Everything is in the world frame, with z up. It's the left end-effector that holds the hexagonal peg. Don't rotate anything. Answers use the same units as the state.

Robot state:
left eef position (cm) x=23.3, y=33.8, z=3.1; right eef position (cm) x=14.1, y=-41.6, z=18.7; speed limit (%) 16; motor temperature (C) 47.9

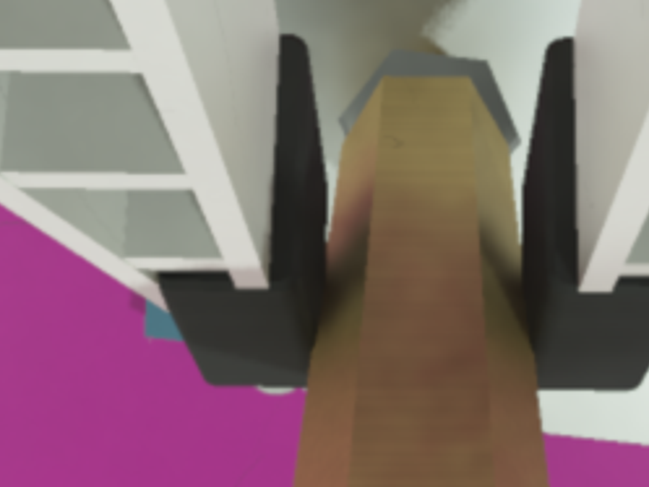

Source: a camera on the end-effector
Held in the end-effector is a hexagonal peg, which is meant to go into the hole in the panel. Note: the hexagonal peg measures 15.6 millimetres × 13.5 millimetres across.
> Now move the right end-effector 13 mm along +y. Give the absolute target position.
x=14.1, y=-40.3, z=18.7
